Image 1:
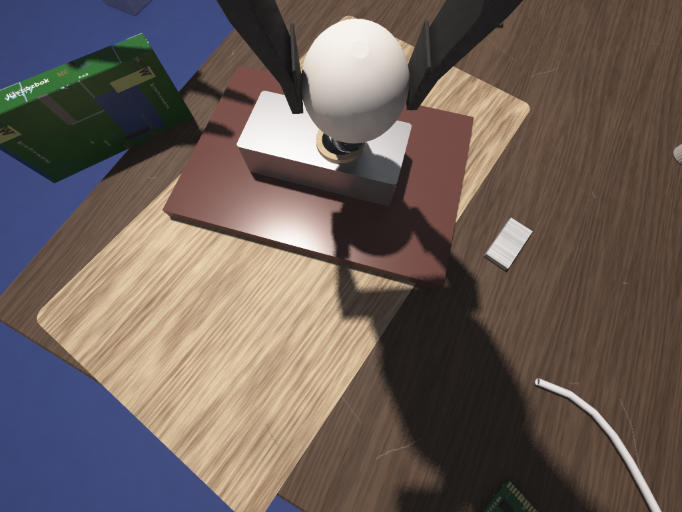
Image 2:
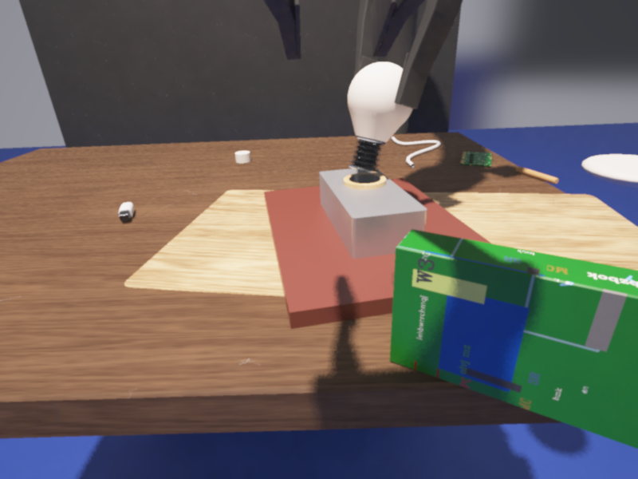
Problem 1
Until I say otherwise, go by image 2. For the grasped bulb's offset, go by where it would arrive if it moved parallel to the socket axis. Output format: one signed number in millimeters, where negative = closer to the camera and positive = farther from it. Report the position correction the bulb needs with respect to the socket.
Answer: -5.0
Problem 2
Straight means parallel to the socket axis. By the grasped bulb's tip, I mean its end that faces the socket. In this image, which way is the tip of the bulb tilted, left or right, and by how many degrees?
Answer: Left, 13 degrees
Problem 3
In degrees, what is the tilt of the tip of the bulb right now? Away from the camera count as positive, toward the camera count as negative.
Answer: -12°
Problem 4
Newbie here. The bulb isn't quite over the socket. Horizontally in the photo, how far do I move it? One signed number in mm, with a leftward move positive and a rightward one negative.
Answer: -1.4 mm
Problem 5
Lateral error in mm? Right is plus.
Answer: -1.4 mm
